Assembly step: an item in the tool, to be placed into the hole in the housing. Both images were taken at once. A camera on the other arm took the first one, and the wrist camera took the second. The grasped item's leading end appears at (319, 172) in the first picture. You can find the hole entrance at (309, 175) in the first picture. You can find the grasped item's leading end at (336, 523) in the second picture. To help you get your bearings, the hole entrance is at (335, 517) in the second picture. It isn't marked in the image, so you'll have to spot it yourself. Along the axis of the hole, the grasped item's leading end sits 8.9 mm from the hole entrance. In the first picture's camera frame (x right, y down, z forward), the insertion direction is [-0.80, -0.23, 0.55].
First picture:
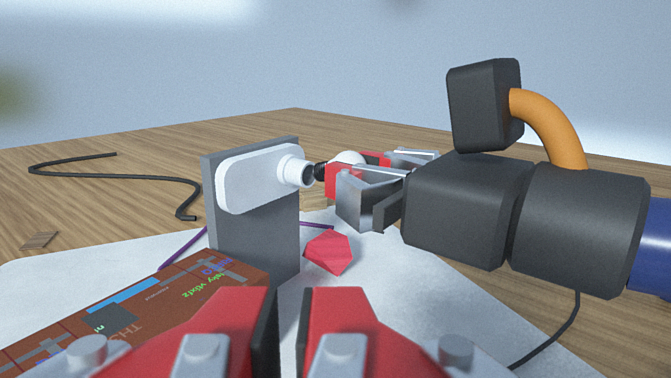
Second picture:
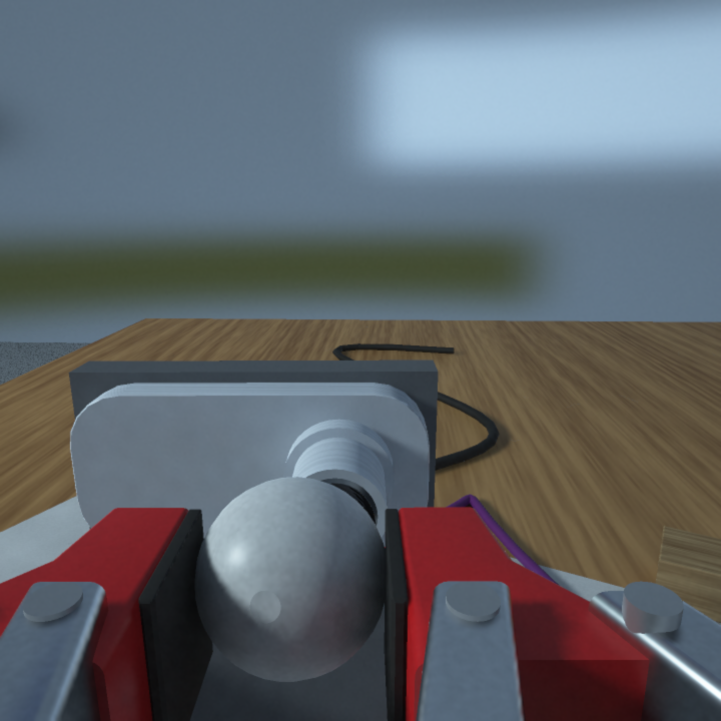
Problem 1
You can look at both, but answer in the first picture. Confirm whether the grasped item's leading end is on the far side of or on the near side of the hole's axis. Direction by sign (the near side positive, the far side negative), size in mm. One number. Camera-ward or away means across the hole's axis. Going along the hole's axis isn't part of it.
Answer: +1.0
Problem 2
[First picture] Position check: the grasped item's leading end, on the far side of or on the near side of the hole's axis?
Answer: near side
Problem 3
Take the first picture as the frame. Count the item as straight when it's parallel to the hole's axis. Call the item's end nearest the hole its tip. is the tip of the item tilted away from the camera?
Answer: yes
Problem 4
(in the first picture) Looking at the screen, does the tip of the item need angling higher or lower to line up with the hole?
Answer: Higher
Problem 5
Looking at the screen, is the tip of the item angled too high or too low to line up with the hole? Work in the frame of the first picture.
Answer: Too low
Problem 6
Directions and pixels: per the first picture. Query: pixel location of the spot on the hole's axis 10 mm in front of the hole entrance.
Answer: (320, 178)
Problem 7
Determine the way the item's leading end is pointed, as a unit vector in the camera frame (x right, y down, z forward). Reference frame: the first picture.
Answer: [-0.69, 0.04, 0.73]
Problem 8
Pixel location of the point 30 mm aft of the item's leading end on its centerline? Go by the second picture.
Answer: (290, 577)
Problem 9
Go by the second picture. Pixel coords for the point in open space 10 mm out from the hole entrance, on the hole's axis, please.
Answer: (332, 547)
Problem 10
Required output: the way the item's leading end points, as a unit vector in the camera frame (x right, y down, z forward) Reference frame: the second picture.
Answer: [0.14, 0.06, 0.99]
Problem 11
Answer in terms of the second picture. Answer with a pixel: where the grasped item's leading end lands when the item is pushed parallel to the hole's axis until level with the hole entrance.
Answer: (338, 497)
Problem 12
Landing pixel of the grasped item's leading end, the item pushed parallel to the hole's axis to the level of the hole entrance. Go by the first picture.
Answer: (309, 169)
